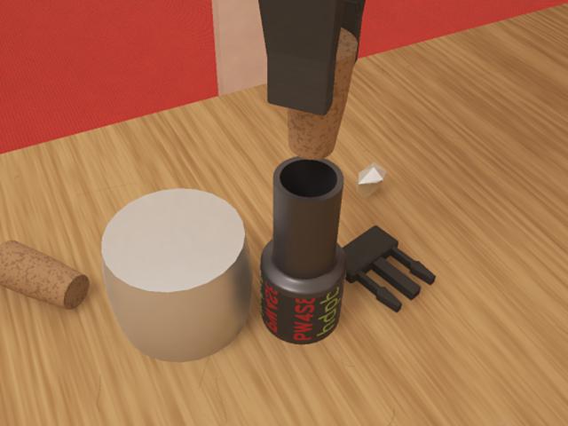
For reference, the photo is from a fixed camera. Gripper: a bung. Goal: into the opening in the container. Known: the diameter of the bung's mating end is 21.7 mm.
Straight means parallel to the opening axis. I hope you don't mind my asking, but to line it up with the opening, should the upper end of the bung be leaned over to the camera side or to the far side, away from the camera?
Far side
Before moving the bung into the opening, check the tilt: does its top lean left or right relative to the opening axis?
Right
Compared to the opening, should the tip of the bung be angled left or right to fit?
Right.
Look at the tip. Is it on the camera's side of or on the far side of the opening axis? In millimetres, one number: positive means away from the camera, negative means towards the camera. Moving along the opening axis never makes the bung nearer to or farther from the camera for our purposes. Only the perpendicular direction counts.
6.7
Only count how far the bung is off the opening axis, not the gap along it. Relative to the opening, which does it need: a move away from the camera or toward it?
toward
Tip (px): [311, 144]
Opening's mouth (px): [308, 177]
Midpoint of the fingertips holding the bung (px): [314, 80]
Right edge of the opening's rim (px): [337, 179]
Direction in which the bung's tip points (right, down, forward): [-0.05, 0.67, 0.74]
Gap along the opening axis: 11.4 mm
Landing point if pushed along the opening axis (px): [310, 166]
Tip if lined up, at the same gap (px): [309, 154]
